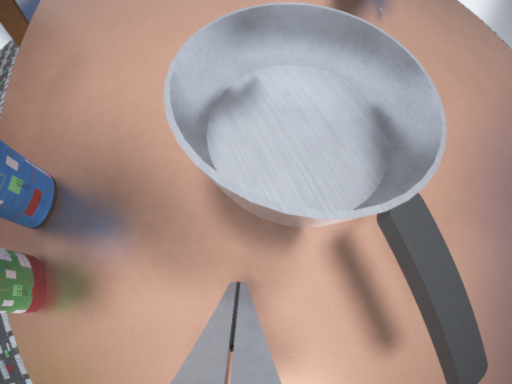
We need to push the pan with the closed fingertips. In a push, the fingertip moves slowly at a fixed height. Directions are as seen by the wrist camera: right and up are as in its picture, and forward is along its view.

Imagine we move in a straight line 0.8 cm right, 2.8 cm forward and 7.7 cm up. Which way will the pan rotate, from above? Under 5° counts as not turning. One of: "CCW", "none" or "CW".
CW

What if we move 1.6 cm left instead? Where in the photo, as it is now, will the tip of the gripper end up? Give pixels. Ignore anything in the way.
(207, 284)

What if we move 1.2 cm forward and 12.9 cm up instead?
(241, 52)

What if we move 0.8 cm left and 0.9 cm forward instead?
(224, 279)

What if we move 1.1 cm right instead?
(261, 285)

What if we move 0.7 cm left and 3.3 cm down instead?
(226, 339)
